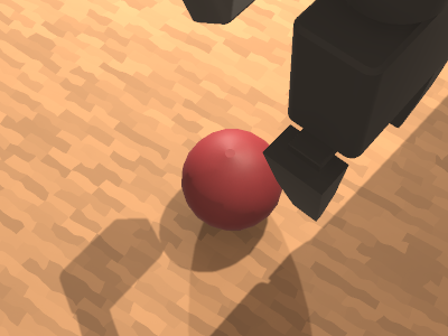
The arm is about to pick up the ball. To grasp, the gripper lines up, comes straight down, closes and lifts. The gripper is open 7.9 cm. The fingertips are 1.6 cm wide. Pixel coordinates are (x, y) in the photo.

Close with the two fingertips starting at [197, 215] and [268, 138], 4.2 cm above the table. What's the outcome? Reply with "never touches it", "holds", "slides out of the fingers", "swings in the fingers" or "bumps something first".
holds
